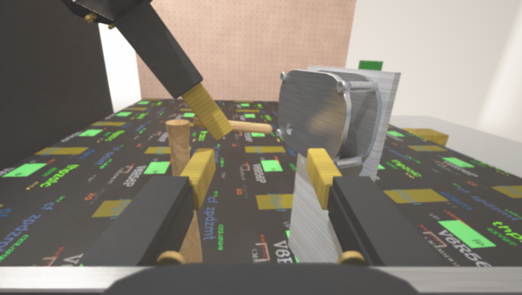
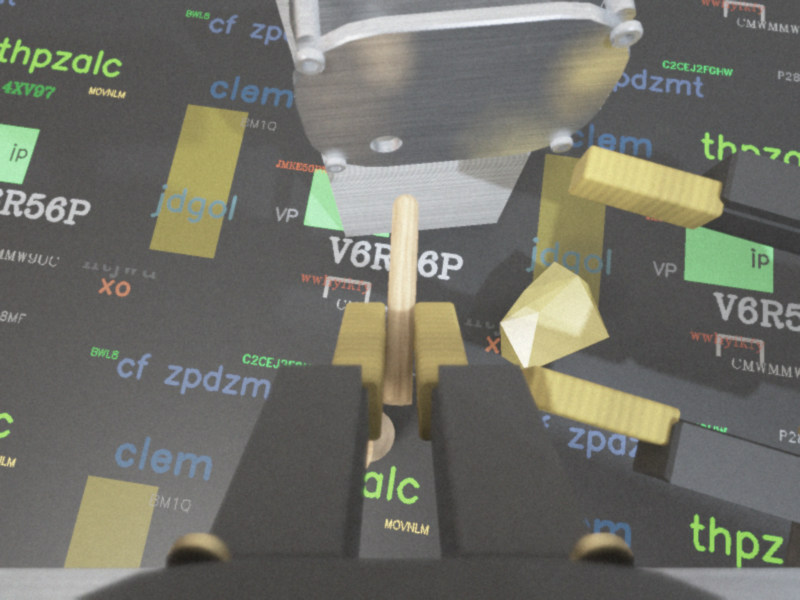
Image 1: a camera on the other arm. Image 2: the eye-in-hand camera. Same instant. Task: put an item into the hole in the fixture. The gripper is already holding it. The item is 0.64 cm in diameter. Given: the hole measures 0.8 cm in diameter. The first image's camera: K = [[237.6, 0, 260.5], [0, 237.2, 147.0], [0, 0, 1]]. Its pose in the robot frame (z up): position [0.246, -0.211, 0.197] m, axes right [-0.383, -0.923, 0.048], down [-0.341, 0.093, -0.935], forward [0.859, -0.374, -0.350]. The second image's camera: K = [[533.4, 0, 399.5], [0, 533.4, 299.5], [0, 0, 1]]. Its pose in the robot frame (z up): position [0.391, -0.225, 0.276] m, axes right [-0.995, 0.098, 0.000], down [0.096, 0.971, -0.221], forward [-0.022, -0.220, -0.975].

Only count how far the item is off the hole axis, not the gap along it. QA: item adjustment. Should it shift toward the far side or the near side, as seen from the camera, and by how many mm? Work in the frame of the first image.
Far side, 3.9 mm
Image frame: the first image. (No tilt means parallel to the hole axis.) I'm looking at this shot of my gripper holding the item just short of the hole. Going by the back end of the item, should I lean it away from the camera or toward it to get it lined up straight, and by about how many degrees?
Toward the camera, 6°
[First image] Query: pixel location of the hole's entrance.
[289, 128]
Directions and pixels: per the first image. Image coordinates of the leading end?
[271, 129]
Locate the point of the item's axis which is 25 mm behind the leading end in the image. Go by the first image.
[235, 126]
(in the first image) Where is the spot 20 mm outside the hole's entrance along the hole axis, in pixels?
[263, 130]
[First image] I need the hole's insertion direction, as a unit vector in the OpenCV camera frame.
[0.92, -0.09, 0.37]
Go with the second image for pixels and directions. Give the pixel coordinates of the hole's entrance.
[386, 144]
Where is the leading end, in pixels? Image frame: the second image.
[406, 196]
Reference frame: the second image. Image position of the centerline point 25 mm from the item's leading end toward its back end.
[402, 290]
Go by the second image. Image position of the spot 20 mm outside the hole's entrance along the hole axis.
[393, 217]
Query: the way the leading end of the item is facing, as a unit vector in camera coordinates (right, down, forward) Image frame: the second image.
[0.04, -0.94, 0.34]
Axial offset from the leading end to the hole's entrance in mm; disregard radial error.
15.2 mm
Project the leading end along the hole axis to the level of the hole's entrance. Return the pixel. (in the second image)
[400, 140]
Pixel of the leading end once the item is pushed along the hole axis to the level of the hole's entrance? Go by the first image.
[291, 128]
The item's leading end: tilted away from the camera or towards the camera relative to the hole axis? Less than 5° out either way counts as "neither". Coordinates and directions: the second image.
Away
